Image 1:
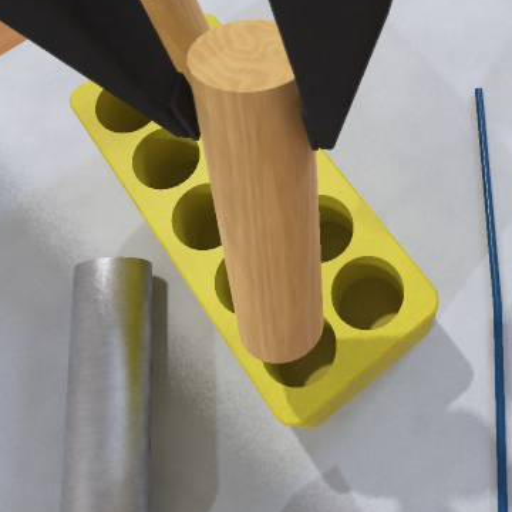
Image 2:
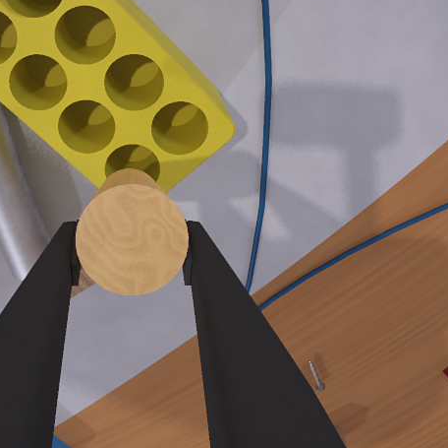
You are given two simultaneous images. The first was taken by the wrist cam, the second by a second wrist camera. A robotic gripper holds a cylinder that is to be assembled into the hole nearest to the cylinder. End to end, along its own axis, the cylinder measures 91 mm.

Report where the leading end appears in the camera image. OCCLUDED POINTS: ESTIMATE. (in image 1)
[281, 324]

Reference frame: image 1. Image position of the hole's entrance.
[298, 347]

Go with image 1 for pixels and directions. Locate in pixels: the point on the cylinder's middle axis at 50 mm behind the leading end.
[267, 201]

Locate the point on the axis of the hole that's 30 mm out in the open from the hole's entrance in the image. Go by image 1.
[284, 333]

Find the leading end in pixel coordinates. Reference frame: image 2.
[129, 199]

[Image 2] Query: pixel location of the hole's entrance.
[132, 169]

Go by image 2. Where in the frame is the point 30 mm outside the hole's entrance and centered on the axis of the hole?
[132, 205]

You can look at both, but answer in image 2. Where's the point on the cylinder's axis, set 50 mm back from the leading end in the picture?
[130, 215]

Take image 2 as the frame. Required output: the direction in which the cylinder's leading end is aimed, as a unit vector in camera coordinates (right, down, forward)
[0.01, -0.13, 0.99]

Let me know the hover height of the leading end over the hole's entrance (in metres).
0.030 m

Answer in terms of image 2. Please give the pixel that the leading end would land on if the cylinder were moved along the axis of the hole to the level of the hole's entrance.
[129, 164]

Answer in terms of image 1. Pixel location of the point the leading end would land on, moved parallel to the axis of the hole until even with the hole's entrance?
[296, 338]

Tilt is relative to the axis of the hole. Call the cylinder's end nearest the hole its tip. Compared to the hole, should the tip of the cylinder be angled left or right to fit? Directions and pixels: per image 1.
Right.

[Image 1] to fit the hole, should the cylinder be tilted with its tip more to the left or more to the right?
right

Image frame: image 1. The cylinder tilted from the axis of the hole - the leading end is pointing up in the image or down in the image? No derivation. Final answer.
down

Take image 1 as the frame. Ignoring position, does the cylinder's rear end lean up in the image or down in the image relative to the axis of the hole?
up

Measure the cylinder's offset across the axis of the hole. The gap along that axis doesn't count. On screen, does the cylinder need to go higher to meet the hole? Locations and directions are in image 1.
No

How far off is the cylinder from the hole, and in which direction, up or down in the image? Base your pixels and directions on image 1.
2 mm up

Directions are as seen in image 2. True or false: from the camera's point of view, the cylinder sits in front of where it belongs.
True

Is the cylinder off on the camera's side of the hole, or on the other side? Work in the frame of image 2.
the camera's side
